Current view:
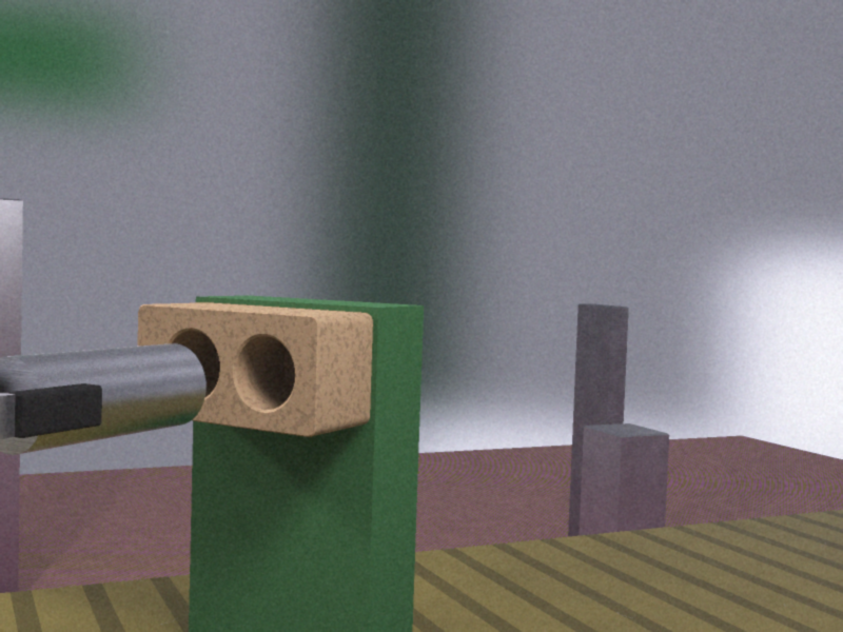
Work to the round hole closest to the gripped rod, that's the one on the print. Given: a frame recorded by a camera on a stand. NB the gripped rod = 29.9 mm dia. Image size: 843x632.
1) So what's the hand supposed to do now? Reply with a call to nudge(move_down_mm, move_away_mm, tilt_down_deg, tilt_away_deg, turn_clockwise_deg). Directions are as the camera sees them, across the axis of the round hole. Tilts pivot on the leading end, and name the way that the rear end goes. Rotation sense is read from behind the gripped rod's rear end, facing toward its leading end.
nudge(0.0, -0.1, 0, 0, 0)
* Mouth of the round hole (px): (263, 373)
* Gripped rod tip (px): (174, 384)
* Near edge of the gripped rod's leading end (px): (205, 380)
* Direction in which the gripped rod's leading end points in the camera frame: [0.49, -0.03, 0.87]
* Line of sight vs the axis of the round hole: 38°
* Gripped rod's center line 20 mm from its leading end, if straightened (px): (134, 389)
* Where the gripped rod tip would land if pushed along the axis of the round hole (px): (263, 373)
